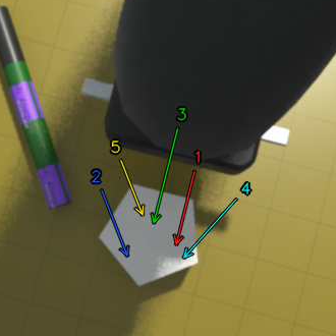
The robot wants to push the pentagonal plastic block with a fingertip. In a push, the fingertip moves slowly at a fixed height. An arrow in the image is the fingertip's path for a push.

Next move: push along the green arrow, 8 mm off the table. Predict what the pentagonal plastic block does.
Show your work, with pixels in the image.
The push goes from (177, 128) to (153, 222).
In the image, it goes mostly down.
The center of mass is at (151, 234).
The push's line passes through the center of mass.
Pushing down, through the center of mass, slides it with almost no turn.
Answer: It slides along with almost no turn.
